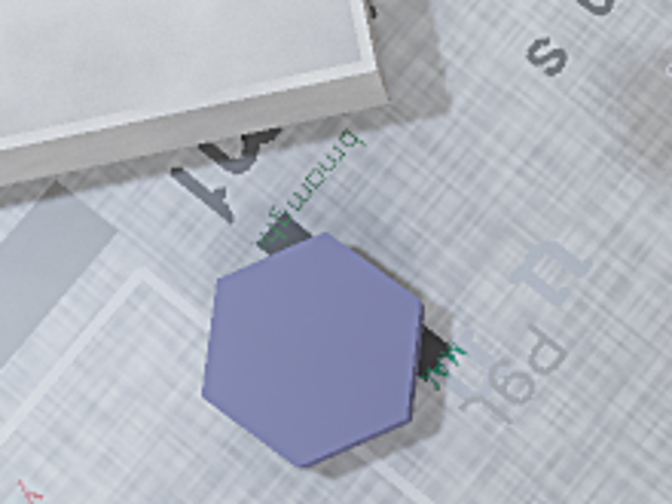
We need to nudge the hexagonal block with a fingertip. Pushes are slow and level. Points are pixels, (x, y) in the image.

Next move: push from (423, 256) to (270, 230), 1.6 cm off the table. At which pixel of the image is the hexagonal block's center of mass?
(315, 351)

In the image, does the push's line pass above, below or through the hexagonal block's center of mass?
Above it

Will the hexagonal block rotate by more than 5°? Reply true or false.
true
